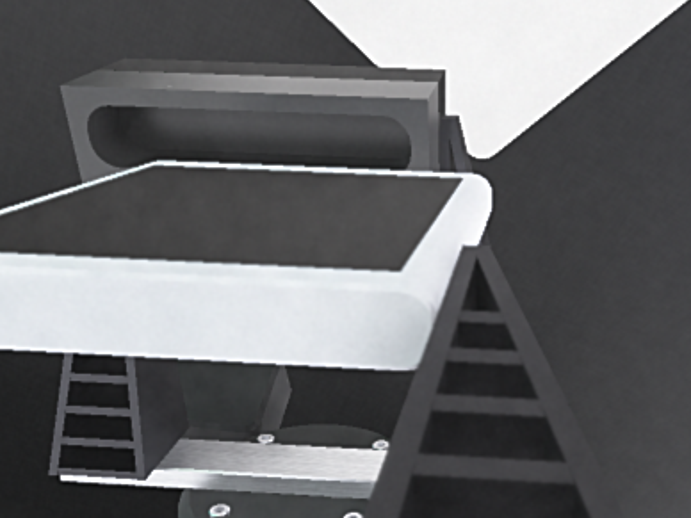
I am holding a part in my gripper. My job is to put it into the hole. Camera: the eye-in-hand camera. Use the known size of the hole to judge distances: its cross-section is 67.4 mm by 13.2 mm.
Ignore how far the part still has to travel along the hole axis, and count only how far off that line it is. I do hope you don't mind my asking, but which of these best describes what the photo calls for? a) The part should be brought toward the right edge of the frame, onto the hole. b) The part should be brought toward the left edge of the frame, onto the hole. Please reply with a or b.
b
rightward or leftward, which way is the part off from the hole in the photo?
rightward
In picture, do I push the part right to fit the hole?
No
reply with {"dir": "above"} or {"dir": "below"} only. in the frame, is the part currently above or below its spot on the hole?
{"dir": "below"}
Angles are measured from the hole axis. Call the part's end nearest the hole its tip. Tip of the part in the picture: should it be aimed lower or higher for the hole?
higher
